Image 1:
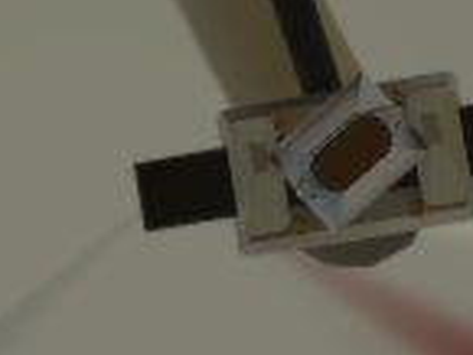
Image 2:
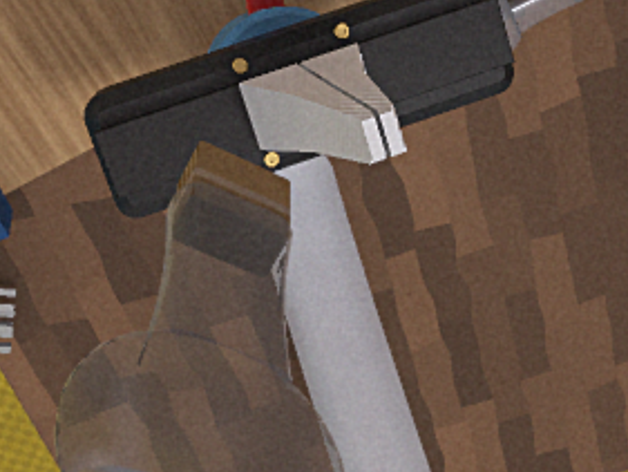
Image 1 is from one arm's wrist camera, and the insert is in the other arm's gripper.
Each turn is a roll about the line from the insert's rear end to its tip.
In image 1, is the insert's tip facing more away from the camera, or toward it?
toward

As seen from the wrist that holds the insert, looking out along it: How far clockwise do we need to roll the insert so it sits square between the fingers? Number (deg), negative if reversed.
-31.5

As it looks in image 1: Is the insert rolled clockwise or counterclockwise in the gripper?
counterclockwise

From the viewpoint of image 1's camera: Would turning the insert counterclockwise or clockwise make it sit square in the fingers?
clockwise
